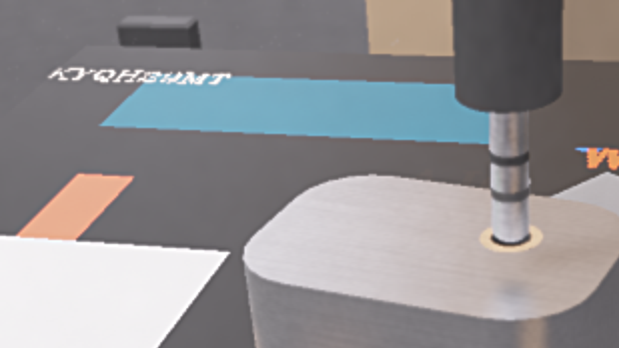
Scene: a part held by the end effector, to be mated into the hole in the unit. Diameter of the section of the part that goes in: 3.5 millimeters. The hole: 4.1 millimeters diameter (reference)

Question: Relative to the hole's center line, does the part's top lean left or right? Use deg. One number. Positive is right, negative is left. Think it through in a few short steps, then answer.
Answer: Tip at (511, 235)
20 mm back along its center line: (507, 24)
If it were straight, that would be at (507, 24)
The difference has a component of 0.3 px right
At about 11.73 px/mm, that's 0.3 / 11.73 = 0.0 mm
Its top leans asin(0.0 / 20) = 0° that way
So: 0
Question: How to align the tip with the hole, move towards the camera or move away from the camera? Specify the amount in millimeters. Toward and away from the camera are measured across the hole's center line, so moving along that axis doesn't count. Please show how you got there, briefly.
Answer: Tip at (511, 235), hole at (511, 237)
Gap along the axis ≈ 2.8 mm
Pushed straight in, it lands at (511, 262)
Its miss has a component of 25.3 px towards the camera
Scale that way ≈ 4.85 px/mm
Offset = 25.3 / 4.85 = 5.2 mm
So: 5.2 mm away
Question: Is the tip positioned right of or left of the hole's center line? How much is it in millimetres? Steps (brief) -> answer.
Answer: Tip at (511, 235), hole at (511, 237)
Gap along the axis ≈ 2.8 mm
Pushed straight in, it lands at (511, 262)
Its miss has a component of 0.0 px left
Scale that way ≈ 10.42 px/mm
Offset = 0.0 / 10.42 = 0.0 mm
So: 0.0 mm
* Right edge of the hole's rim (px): (532, 236)
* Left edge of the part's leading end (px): (498, 236)
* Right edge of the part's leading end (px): (524, 235)
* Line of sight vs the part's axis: 63°
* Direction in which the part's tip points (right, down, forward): [0.08, 0.78, 0.62]
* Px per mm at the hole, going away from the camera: 4.7
